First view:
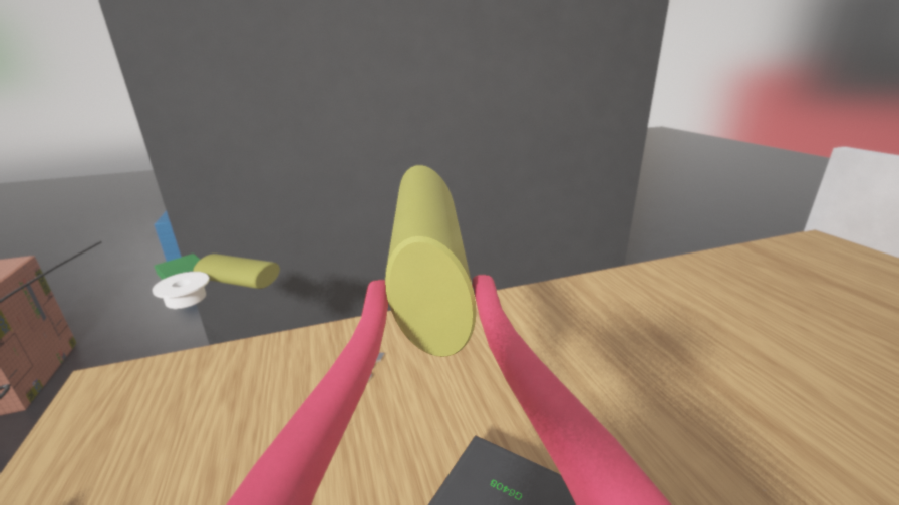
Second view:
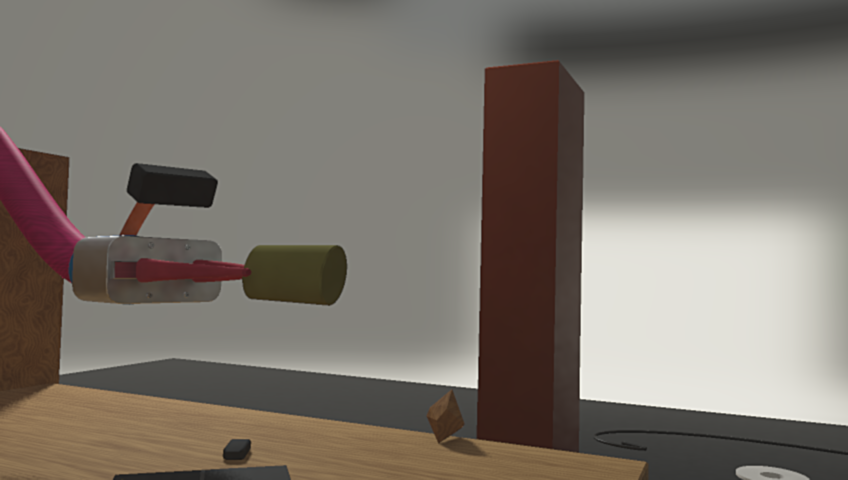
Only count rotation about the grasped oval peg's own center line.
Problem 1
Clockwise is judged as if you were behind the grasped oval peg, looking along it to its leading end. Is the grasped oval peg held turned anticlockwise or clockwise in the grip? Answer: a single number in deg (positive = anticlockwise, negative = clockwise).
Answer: 13
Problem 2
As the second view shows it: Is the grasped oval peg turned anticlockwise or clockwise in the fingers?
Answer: Clockwise
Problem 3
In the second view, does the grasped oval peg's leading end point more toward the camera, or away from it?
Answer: Toward
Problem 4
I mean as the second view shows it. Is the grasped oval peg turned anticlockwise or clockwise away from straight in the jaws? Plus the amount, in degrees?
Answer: Clockwise, 13°
